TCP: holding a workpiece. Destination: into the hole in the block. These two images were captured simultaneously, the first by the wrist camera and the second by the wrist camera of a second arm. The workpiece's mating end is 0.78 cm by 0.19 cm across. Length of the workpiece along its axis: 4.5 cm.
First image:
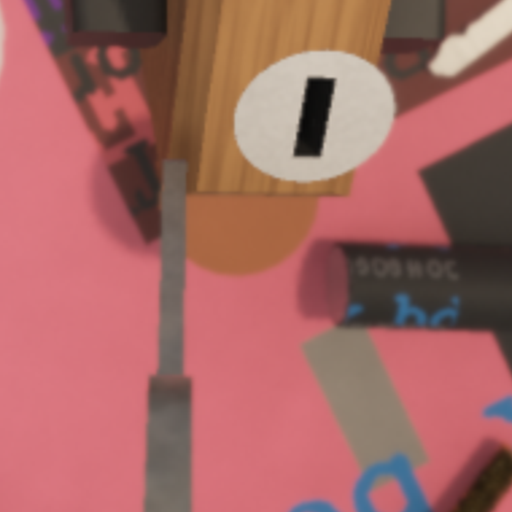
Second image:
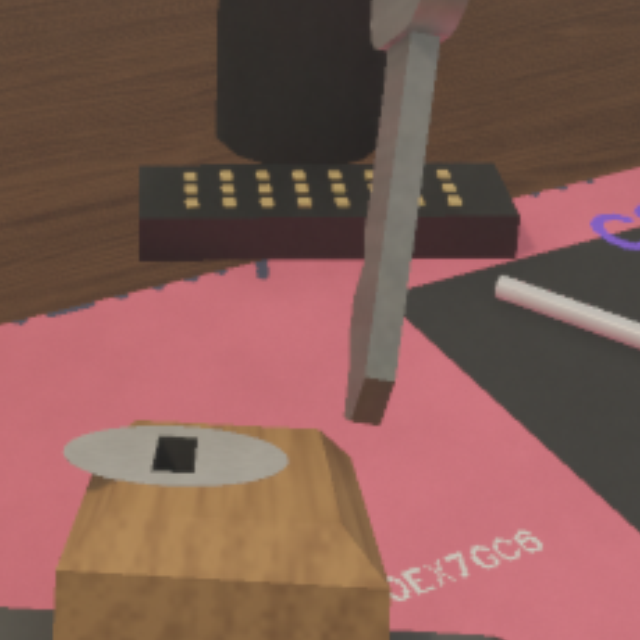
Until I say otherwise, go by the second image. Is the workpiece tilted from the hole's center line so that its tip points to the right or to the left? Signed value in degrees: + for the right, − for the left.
-7

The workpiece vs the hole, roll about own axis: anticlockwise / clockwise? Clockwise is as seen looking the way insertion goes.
Anticlockwise

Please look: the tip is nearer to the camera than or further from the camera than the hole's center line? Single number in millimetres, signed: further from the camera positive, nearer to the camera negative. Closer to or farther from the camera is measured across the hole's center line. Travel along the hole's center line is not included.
4.9

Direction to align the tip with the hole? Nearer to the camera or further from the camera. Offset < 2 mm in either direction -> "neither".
Nearer

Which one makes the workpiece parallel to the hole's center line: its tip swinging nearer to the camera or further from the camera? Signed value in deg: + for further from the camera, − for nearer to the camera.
8

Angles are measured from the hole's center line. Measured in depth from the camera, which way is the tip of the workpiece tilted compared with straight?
Toward the camera
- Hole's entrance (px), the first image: [314, 117]
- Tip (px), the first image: [174, 168]
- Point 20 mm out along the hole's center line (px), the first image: [370, 282]
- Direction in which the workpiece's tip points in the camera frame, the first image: [0.07, -0.62, 0.78]
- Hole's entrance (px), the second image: [175, 454]
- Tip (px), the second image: [361, 422]
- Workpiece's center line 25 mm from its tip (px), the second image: [412, 42]
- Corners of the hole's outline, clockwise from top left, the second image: [158, 436], [198, 438], [193, 474], [150, 472]
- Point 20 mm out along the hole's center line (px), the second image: [187, 127]
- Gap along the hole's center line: 1.5 mm
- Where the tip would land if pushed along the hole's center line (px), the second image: [360, 445]
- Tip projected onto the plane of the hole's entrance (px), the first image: [172, 158]

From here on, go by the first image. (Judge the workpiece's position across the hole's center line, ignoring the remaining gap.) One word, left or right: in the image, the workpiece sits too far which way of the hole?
left

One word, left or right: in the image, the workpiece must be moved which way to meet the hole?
right
